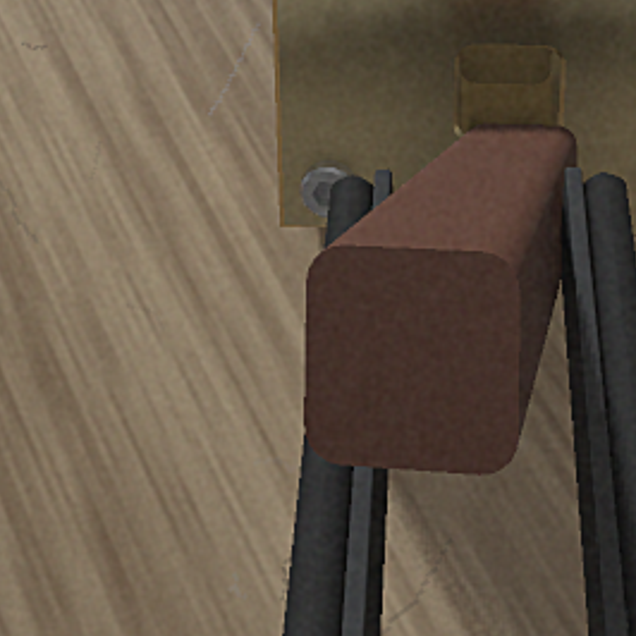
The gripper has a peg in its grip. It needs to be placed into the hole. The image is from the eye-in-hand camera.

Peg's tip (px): (520, 180)
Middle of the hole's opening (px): (509, 95)
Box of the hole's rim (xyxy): [457, 47, 562, 142]
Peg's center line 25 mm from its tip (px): (484, 238)
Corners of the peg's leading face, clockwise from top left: (466, 122), (577, 125), (576, 239), (465, 234)
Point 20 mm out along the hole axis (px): (514, 201)
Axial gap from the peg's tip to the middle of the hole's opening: 13.4 mm
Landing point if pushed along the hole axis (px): (516, 112)
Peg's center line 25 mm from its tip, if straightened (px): (532, 365)

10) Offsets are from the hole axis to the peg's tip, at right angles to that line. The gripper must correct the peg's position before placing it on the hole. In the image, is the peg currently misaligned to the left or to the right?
To the right

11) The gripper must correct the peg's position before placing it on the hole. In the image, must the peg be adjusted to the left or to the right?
To the left

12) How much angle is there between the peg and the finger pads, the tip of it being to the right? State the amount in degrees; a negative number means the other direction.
8

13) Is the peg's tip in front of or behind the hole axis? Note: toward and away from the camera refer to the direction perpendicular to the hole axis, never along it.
Behind

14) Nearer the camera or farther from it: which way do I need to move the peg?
Nearer the camera.

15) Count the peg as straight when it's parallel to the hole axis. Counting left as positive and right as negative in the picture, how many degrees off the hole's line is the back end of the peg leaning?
6°

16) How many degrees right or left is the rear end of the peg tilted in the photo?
6° left.

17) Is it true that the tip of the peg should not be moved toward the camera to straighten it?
No

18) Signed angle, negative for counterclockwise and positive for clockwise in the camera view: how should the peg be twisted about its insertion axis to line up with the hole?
2°

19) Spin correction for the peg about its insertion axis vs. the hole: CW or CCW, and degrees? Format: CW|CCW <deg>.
CW 2
